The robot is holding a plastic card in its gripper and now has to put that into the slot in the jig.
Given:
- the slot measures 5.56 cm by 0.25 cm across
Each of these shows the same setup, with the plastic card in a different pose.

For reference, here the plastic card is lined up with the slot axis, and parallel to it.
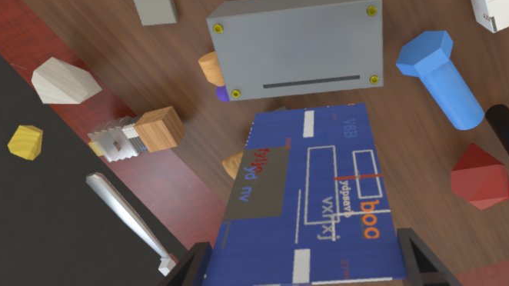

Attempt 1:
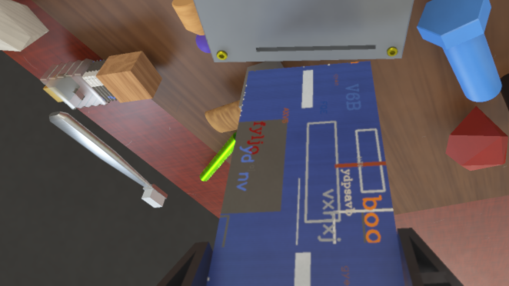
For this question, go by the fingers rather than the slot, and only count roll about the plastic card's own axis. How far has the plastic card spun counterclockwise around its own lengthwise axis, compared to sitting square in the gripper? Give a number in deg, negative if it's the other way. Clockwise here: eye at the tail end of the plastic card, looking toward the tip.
0
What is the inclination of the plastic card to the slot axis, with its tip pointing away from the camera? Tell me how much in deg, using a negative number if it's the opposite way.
-3
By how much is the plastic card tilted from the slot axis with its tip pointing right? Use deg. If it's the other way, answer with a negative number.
0
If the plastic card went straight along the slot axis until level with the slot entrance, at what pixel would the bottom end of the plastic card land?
(308, 50)

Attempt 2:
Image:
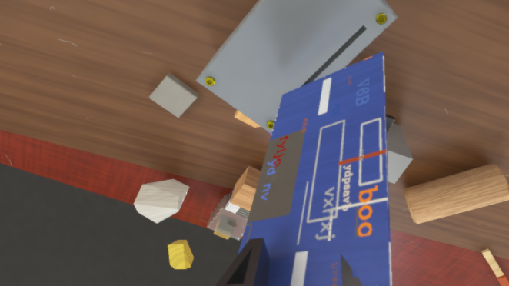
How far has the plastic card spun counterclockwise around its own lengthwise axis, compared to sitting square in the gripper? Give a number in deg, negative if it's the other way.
+28
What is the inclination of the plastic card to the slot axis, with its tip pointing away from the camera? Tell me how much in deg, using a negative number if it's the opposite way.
-15
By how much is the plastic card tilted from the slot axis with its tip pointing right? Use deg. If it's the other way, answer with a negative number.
+8
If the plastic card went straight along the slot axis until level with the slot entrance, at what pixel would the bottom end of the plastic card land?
(328, 62)

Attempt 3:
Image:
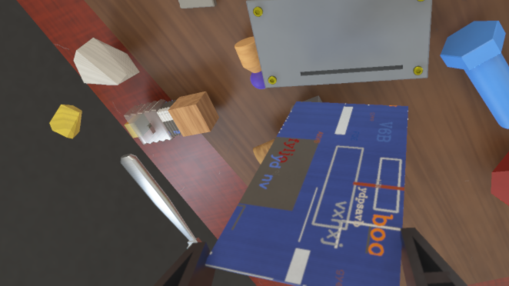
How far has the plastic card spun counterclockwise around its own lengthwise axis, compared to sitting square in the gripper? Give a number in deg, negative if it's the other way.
0
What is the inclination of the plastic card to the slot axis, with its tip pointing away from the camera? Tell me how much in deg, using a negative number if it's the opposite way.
-2
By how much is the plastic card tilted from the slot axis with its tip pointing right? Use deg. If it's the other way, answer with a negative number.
+10
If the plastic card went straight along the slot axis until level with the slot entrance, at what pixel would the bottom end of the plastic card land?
(349, 77)

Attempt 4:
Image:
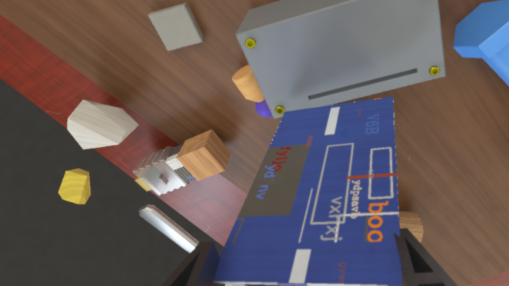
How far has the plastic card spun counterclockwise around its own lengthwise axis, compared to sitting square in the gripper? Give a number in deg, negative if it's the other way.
+9
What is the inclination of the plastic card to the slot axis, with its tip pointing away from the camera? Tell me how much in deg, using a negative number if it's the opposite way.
+2
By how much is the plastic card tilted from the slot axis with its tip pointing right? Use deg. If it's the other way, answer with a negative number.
+10
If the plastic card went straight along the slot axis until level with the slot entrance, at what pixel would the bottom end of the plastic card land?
(335, 94)

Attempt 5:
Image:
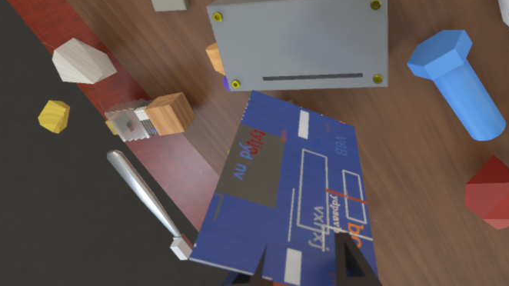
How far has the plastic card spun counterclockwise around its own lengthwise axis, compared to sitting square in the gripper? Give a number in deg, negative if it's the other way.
-30
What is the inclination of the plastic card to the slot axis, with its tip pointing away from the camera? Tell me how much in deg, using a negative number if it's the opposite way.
+3
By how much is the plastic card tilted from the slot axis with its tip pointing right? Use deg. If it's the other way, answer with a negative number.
-7
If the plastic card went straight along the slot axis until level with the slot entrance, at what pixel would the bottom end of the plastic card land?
(312, 86)

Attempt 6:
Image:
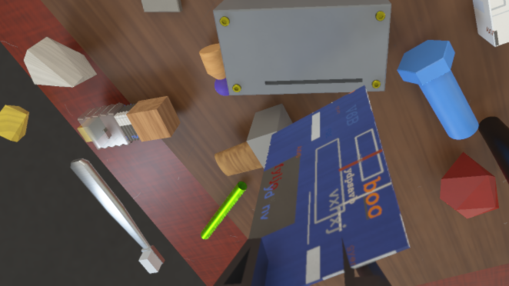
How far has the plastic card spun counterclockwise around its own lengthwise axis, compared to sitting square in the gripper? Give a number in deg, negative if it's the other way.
+25
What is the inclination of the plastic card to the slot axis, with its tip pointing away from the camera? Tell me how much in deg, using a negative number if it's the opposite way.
+2
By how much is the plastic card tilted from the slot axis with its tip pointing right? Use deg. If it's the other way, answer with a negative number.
0
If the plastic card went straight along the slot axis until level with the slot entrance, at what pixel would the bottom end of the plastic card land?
(317, 84)

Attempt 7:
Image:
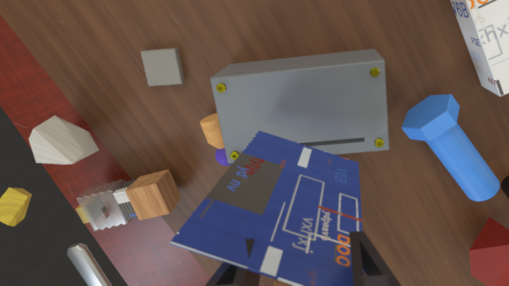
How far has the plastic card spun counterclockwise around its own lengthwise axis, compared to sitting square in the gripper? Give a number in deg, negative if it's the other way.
-23
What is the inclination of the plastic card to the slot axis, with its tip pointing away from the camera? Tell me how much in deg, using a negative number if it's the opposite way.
+3
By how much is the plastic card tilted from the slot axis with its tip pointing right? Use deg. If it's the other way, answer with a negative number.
+4
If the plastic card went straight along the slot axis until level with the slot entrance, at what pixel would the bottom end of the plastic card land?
(309, 139)
